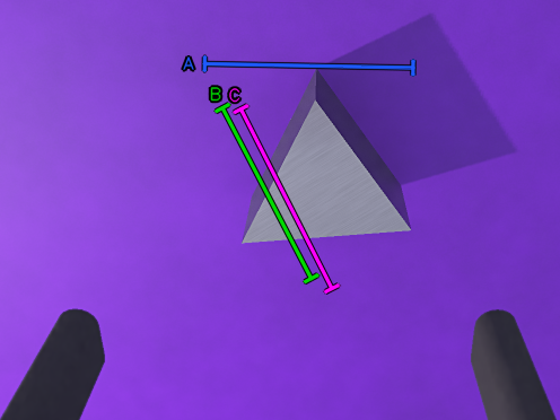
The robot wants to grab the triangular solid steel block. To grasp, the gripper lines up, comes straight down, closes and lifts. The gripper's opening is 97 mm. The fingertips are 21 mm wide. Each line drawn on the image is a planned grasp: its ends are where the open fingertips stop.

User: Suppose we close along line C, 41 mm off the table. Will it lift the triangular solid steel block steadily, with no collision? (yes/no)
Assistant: no
